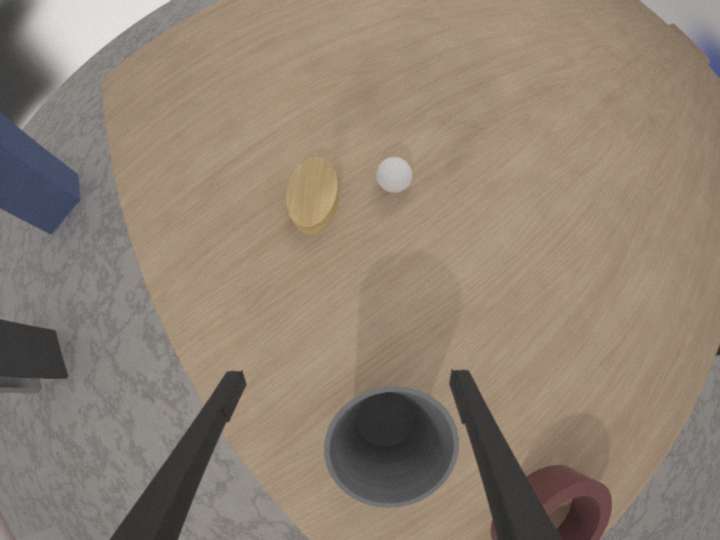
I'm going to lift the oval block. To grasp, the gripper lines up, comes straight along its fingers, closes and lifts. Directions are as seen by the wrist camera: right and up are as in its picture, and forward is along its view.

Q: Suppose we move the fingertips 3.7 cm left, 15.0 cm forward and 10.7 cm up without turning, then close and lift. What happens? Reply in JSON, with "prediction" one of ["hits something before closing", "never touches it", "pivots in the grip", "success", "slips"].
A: {"prediction": "success"}

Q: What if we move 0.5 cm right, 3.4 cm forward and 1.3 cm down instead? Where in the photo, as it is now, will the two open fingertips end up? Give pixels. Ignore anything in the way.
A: (278, 379) and (438, 377)

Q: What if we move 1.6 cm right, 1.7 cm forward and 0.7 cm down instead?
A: (293, 381) and (472, 376)

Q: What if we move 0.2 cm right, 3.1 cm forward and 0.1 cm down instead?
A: (271, 358) and (436, 356)

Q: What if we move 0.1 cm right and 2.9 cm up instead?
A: (243, 307) and (456, 303)

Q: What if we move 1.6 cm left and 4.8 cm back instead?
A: (141, 422) and (442, 447)

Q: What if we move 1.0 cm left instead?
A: (223, 375) and (426, 378)

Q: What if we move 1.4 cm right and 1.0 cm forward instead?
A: (282, 371) and (473, 366)

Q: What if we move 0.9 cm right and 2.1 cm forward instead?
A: (278, 363) and (455, 360)
